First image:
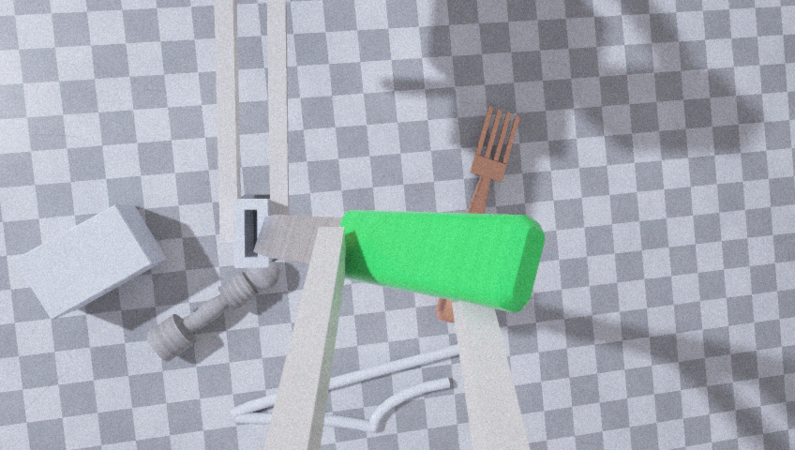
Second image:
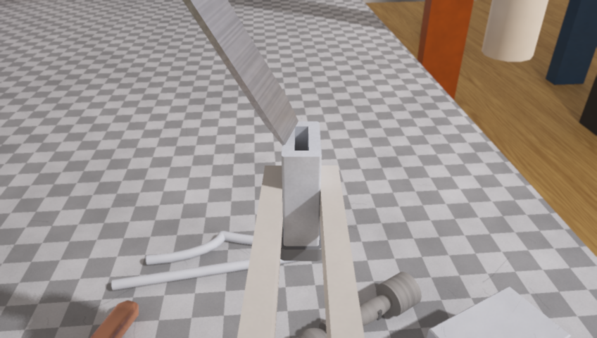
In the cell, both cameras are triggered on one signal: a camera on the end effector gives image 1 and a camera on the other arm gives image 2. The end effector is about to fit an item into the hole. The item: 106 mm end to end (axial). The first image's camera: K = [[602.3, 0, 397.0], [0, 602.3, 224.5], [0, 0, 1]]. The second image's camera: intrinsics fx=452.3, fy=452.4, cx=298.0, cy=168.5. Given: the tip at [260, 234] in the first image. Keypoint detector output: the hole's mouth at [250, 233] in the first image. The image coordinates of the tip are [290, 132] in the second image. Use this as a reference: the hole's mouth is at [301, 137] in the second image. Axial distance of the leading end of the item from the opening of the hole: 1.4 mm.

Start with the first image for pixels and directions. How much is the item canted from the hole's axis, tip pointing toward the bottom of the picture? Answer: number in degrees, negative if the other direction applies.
0
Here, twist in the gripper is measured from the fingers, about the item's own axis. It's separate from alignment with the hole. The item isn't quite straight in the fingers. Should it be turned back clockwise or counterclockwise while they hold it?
It should be turned back counterclockwise, 21 degrees.
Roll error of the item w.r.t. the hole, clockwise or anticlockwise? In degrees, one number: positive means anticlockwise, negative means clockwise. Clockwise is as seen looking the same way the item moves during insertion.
-21
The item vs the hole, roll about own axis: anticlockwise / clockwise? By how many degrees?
Clockwise, 21 deg
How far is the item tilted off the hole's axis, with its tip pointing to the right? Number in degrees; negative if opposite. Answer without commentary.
-29
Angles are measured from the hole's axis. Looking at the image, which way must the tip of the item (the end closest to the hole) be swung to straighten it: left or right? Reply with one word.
right
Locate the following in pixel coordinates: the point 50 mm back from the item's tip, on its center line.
[348, 244]
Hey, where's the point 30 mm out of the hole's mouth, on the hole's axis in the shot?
[239, 240]
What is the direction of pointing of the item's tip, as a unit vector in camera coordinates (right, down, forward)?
[-0.61, -0.04, 0.79]
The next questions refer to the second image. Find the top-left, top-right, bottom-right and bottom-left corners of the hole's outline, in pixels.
[294, 126], [308, 126], [308, 150], [294, 150]
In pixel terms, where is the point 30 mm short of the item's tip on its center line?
[230, 38]
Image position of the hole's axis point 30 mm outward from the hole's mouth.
[301, 28]
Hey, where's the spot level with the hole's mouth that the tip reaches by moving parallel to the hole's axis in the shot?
[290, 137]
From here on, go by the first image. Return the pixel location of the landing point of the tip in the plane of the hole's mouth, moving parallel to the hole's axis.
[260, 234]
